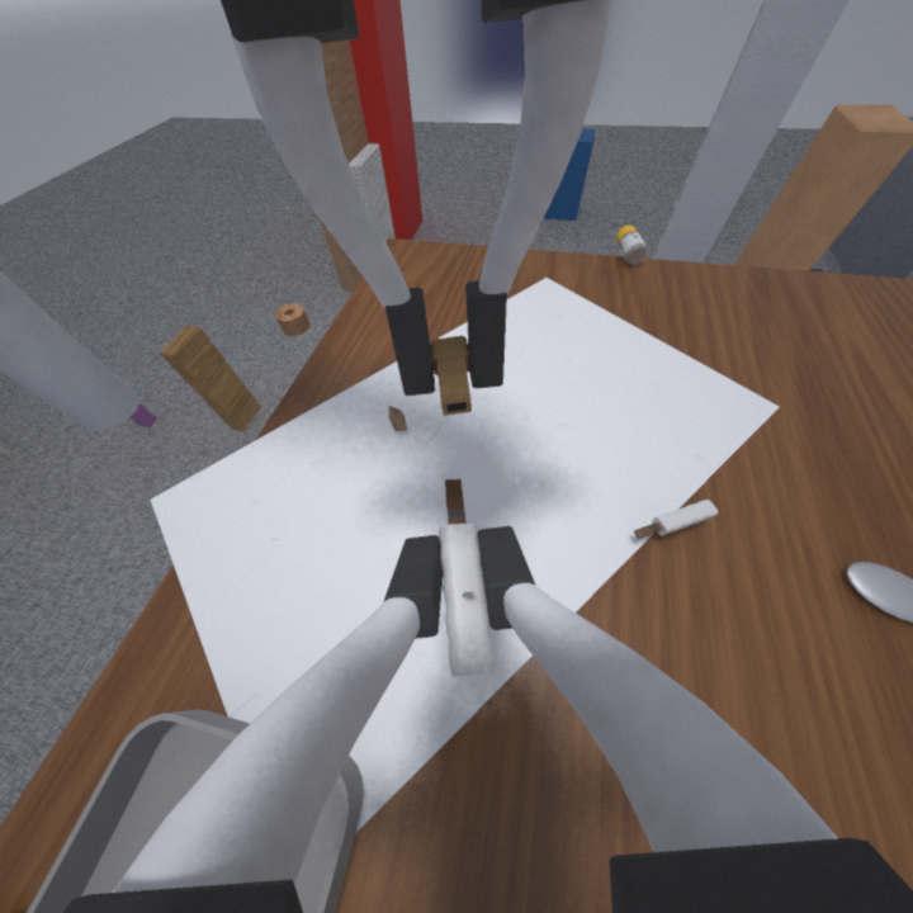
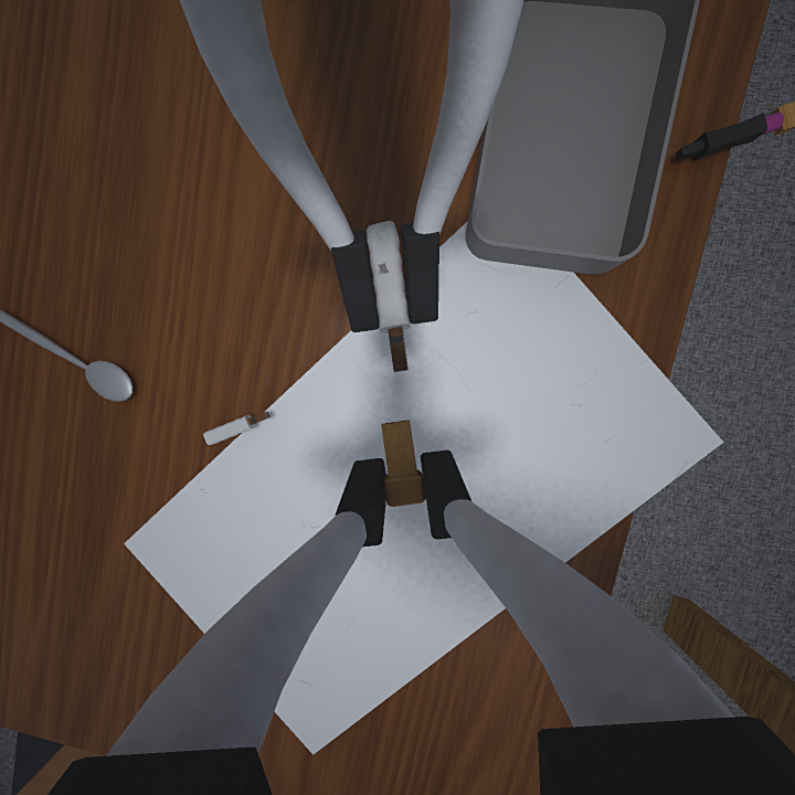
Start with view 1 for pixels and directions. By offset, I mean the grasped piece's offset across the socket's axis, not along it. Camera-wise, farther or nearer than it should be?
Farther
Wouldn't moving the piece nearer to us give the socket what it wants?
Yes
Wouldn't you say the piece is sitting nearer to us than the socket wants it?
No
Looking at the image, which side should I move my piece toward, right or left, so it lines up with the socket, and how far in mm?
Right, 3.7 mm
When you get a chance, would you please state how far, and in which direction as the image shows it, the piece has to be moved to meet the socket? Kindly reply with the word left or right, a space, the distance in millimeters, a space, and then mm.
right 3.7 mm
